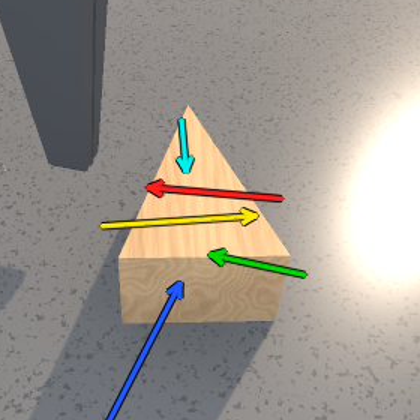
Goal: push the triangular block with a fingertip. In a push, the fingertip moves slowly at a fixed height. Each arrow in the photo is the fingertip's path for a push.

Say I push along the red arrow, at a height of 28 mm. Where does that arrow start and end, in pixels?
From (280, 198) to (149, 187)

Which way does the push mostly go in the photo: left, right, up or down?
left

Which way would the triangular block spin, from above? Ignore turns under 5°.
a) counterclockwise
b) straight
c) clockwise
a
